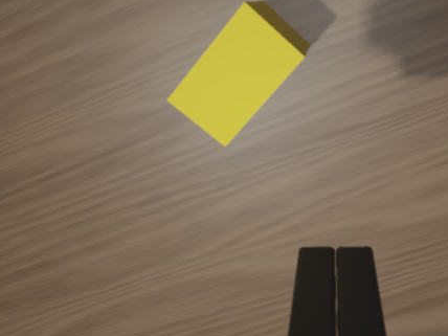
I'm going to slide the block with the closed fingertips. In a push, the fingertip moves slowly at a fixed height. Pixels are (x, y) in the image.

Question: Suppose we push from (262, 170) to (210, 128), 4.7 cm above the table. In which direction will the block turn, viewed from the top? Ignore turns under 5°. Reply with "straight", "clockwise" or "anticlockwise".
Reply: clockwise
